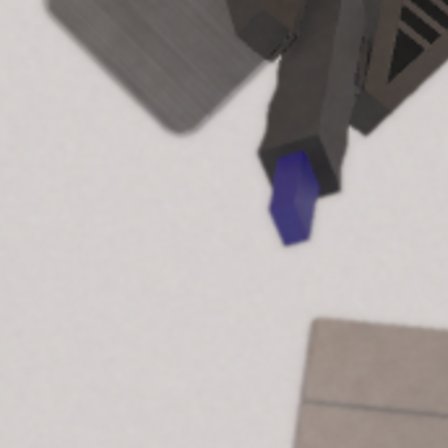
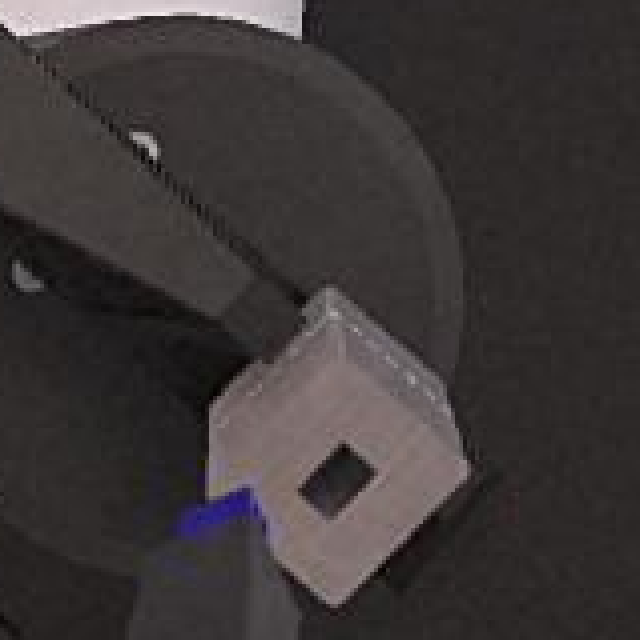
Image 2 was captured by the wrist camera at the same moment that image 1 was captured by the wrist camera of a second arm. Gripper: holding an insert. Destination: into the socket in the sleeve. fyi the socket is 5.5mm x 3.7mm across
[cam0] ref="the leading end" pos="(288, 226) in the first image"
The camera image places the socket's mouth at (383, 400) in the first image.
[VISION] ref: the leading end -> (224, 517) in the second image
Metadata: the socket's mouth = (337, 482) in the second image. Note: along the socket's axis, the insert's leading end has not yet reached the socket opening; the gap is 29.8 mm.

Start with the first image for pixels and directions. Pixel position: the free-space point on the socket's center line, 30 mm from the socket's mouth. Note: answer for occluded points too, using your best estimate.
(393, 241)
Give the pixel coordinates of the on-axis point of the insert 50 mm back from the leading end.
(324, 38)
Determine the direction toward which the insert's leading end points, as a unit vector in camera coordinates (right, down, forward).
[-0.12, 0.44, -0.89]
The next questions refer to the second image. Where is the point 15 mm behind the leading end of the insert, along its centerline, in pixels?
(218, 602)
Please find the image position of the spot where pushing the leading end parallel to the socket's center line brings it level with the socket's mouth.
(225, 396)
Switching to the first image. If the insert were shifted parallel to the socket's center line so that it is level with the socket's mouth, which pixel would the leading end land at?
(259, 381)
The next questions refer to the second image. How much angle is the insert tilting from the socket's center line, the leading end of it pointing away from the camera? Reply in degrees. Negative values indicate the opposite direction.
-2
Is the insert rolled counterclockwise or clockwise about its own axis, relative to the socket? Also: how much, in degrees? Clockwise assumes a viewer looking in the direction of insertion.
Clockwise, 24°
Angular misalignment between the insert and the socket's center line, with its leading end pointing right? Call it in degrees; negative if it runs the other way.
+1
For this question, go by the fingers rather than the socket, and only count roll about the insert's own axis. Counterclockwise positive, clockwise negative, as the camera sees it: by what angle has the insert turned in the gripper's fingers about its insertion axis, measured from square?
30°
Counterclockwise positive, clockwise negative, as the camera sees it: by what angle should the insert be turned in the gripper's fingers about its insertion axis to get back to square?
-30°
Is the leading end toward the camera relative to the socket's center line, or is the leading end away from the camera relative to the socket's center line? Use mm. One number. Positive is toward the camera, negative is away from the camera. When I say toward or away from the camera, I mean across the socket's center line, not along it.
+7.4
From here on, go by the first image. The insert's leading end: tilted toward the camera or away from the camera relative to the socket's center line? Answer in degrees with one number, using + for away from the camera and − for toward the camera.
+2
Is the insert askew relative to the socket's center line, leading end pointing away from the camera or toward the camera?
Away
